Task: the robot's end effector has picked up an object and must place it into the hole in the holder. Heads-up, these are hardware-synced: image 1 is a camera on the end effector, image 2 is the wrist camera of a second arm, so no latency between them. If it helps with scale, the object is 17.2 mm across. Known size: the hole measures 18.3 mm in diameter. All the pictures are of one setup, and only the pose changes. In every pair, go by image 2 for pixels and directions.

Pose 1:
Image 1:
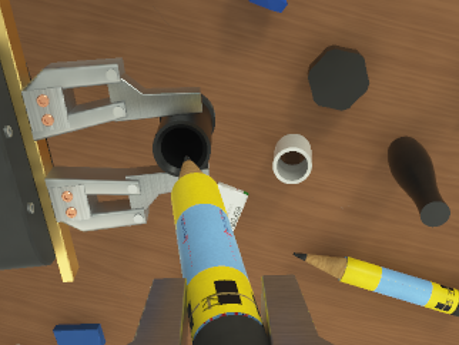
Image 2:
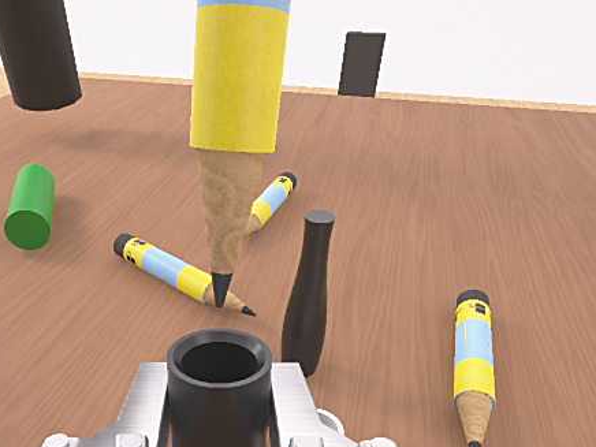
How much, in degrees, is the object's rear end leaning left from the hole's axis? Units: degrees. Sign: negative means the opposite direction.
-4.2

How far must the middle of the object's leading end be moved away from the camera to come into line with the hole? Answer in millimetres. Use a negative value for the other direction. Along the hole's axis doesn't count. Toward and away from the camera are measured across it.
-2.8

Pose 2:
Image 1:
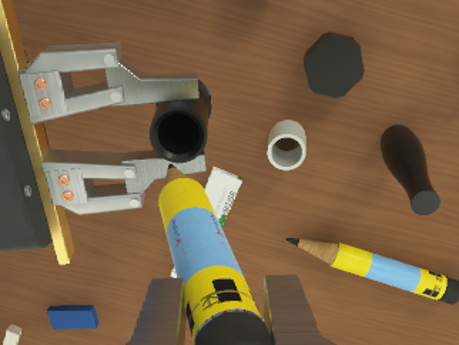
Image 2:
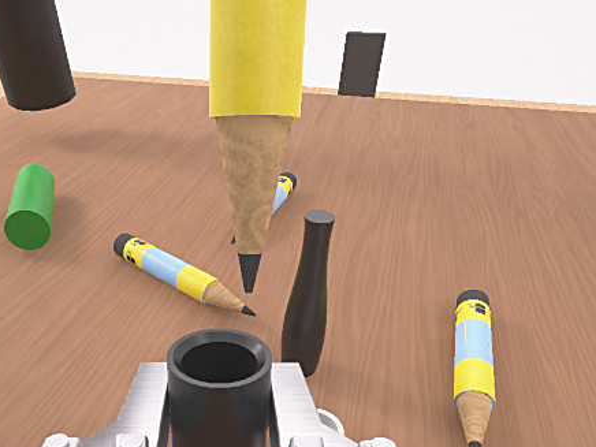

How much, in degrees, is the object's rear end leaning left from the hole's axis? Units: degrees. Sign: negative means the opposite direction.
-0.3

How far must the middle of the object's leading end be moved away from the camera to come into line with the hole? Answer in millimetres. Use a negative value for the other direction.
+2.6

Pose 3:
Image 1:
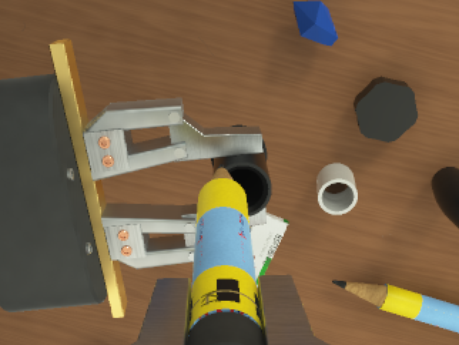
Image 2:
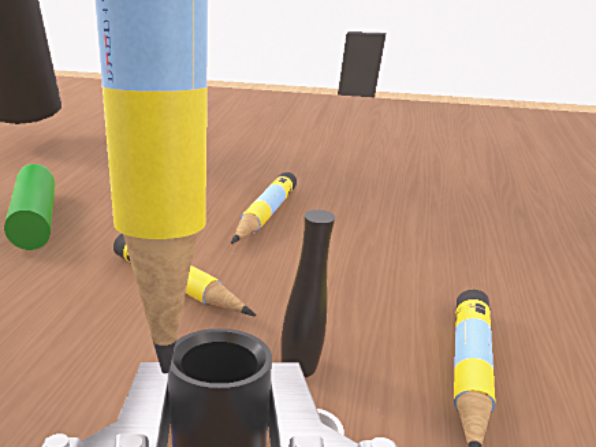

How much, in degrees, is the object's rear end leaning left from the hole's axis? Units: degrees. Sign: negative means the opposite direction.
-1.4

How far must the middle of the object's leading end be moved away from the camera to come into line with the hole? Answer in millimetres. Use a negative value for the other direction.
+6.9

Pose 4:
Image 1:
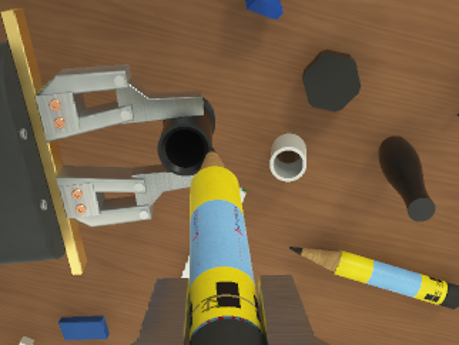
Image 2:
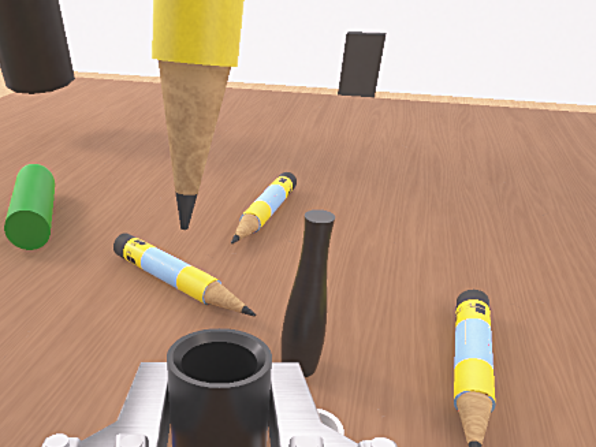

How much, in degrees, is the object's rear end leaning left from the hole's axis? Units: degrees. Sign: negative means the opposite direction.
-5.5

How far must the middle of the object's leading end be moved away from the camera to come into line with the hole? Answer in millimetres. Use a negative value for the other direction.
-13.6

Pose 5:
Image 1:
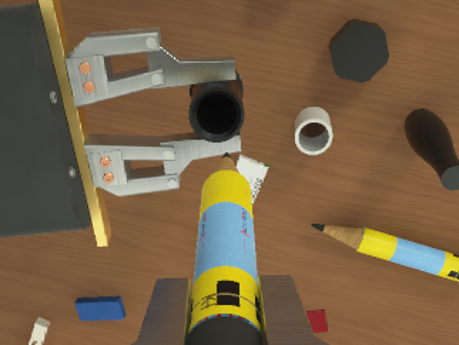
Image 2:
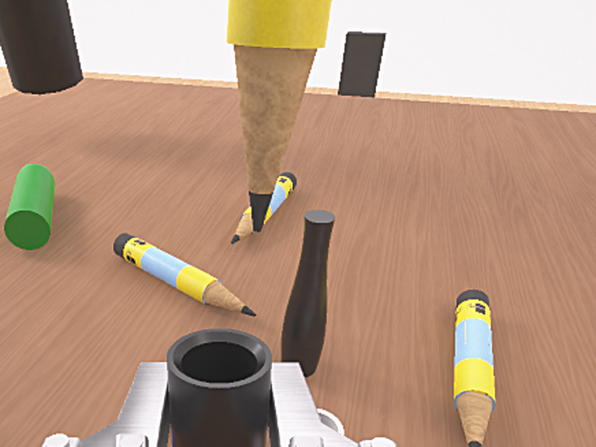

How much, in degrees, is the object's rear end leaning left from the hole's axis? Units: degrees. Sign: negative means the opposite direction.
-3.0

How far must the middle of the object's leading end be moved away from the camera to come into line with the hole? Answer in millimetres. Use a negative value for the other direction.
-3.6
